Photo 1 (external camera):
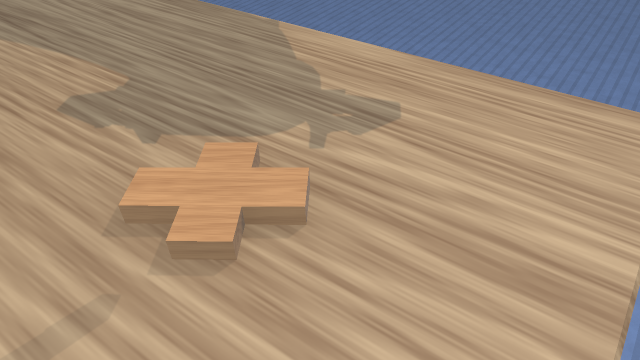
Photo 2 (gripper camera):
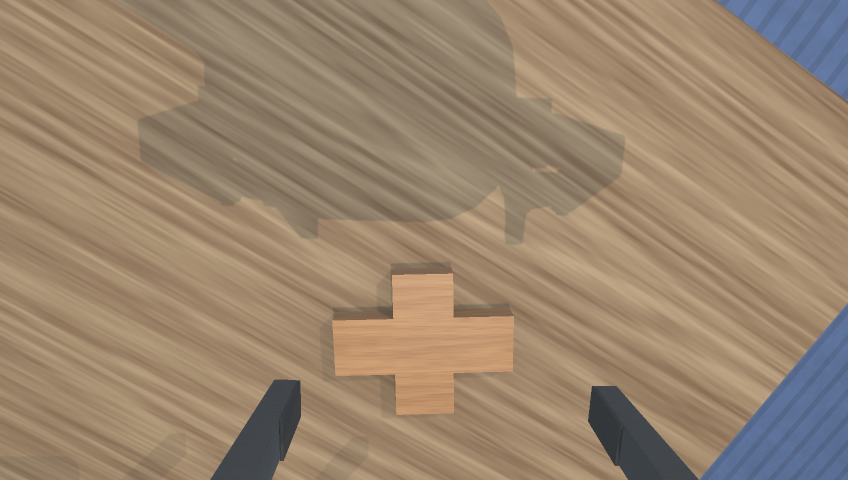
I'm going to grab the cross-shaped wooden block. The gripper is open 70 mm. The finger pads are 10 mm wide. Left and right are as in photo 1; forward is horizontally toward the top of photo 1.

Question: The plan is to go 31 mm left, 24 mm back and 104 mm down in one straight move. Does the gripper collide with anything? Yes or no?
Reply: Yes
